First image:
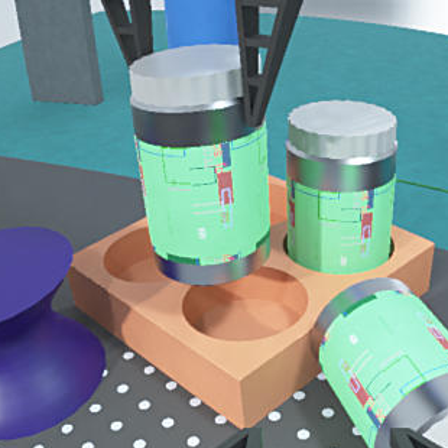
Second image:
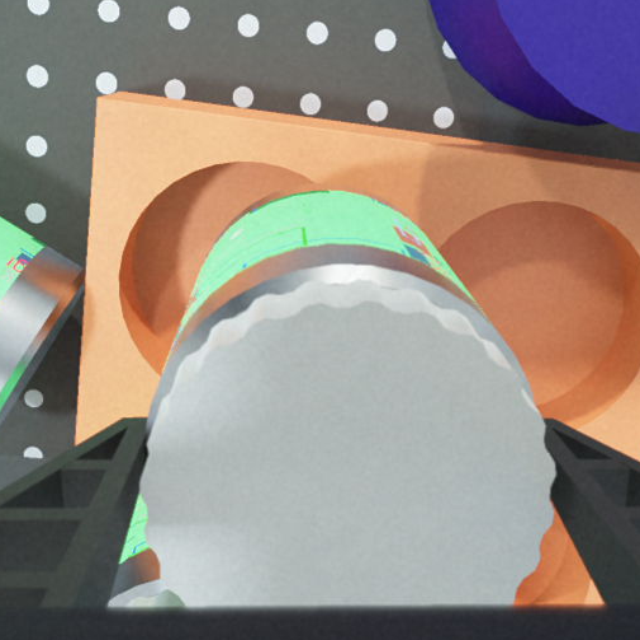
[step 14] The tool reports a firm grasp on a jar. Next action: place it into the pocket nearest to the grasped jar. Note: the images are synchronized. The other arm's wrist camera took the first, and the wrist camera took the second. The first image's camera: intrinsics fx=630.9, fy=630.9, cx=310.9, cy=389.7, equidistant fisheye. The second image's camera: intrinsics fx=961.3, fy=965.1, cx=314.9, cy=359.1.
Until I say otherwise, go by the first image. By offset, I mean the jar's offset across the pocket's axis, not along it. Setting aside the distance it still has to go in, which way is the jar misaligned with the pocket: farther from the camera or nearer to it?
Farther
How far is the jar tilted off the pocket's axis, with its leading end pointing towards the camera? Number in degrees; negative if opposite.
0.0
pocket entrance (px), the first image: [244, 300]
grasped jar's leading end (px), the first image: [212, 254]
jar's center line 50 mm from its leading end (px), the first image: [203, 163]
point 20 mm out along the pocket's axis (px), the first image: [242, 267]
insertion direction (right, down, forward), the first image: [0.00, 0.71, 0.70]
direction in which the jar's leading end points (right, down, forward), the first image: [0.00, 0.71, 0.70]
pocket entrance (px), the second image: [246, 290]
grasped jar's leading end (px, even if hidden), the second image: [321, 308]
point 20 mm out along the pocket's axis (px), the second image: [243, 311]
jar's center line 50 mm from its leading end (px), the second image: [331, 380]
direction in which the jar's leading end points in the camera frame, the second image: [-0.03, -0.31, 0.95]
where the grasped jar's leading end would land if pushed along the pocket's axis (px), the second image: [318, 286]
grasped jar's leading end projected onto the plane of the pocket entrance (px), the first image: [216, 289]
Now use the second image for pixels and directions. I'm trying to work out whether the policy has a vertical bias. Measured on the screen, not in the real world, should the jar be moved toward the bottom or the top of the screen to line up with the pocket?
Bottom
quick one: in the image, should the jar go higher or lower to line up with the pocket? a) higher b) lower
b
